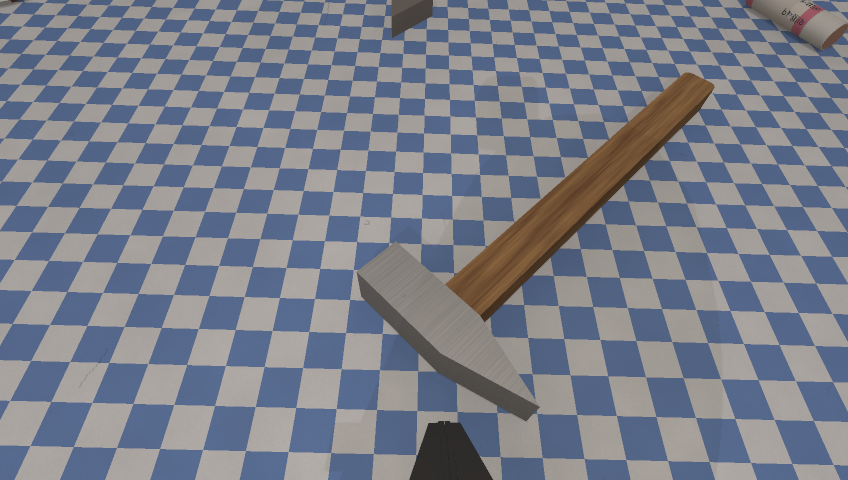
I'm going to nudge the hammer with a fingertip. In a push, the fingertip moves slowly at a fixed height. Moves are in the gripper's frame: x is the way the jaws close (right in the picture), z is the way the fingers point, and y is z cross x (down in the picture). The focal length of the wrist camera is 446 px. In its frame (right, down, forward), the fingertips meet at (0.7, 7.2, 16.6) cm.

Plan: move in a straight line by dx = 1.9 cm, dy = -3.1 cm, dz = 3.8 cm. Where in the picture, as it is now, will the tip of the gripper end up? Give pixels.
(483, 311)

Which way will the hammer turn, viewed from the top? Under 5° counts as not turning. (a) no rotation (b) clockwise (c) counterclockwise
c
